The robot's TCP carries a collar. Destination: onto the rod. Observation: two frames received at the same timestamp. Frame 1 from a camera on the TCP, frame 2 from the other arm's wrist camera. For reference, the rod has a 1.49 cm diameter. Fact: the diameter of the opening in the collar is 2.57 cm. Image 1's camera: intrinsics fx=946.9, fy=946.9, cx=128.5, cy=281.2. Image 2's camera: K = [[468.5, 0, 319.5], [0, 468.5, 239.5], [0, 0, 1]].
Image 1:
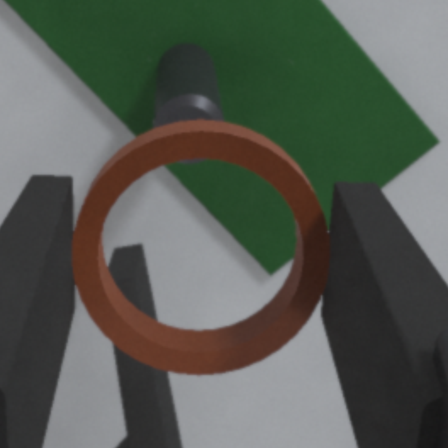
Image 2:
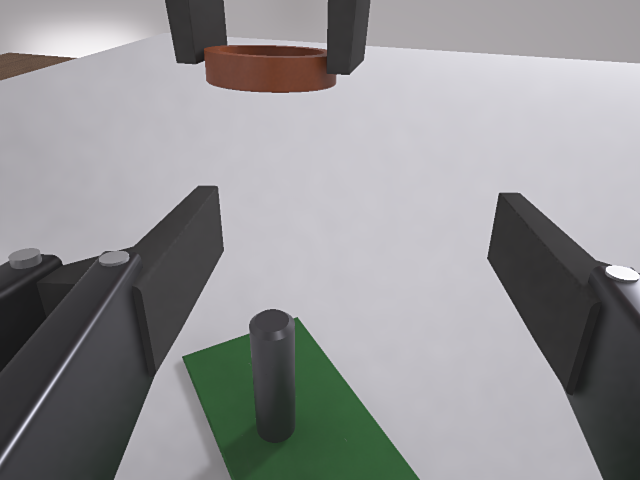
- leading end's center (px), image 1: [199, 240]
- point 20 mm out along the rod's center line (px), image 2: [269, 269]

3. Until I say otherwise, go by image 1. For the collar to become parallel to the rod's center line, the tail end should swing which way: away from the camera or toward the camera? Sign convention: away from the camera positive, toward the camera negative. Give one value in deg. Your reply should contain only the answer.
5

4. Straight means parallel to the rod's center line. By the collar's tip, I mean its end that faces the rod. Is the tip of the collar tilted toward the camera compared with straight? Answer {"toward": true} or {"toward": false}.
{"toward": false}
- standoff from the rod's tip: 73.3 mm

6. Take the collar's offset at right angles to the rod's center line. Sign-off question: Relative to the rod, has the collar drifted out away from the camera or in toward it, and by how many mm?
In toward the camera, 7.0 mm

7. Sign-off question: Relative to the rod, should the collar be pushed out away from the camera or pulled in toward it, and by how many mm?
Out away from the camera, 7.0 mm
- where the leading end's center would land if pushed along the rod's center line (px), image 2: [278, 306]
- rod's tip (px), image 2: [271, 320]
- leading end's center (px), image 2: [272, 81]
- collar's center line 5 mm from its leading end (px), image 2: [271, 60]
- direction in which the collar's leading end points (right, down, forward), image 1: [0.05, -0.35, 0.94]
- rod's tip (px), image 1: [189, 132]
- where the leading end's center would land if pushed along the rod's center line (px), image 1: [189, 98]
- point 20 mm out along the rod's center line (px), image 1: [191, 163]

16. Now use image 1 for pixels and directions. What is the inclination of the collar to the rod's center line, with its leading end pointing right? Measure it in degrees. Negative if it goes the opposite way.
0
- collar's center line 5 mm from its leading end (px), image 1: [199, 253]

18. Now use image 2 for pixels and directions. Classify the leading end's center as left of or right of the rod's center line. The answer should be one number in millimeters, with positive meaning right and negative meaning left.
2.4

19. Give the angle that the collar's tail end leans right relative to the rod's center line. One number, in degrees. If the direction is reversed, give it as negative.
1

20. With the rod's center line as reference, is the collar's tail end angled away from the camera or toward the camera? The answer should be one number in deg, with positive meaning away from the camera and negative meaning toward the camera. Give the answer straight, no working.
5
